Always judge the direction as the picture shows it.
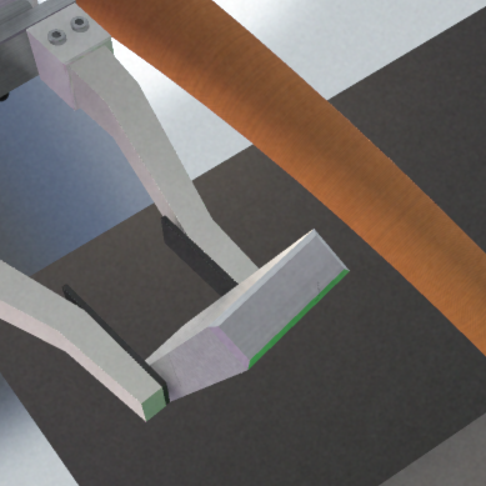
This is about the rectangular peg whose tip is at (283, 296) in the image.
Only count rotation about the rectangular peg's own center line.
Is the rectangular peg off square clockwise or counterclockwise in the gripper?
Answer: Counterclockwise
